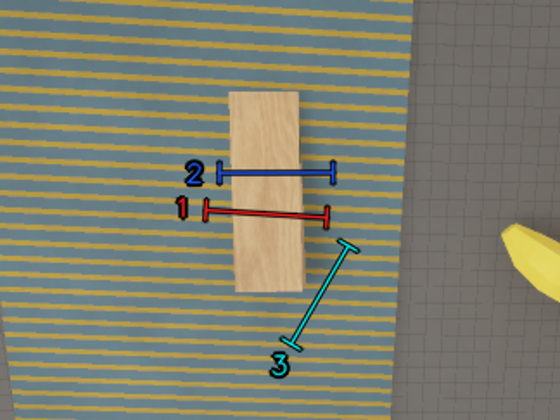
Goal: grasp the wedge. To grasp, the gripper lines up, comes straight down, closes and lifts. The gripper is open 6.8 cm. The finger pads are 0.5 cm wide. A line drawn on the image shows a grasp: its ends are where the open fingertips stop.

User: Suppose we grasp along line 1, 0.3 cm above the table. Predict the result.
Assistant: It's held firmly, and lifts cleanly.
